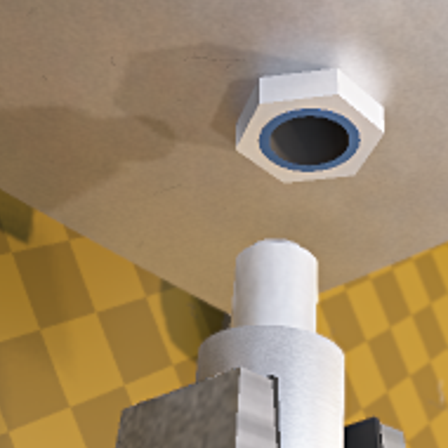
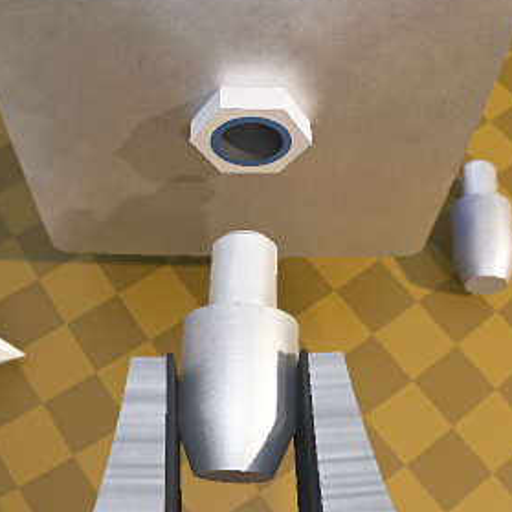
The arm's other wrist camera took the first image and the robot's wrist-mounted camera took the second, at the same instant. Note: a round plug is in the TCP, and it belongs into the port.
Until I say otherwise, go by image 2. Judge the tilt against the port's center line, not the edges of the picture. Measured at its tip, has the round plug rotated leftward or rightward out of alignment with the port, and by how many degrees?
Rightward, 2°

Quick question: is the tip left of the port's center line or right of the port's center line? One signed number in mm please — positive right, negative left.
-0.9

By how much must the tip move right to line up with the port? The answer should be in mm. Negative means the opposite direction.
0.9

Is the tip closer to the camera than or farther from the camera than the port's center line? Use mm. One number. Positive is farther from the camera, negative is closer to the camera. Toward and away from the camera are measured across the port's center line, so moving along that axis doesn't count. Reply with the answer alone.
4.7

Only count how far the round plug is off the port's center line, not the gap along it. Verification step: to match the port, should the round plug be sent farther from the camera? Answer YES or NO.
NO
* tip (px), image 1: (277, 254)
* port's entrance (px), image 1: (309, 141)
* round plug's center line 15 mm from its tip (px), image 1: (270, 366)
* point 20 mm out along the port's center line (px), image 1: (312, 277)
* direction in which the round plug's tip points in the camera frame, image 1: [0.06, -0.77, 0.63]
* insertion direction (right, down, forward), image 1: [0.01, -0.78, 0.62]
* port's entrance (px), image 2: (250, 142)
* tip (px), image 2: (245, 241)
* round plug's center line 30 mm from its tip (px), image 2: (235, 433)
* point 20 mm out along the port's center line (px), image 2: (251, 252)
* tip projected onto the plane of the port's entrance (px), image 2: (245, 159)
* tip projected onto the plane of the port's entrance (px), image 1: (277, 152)
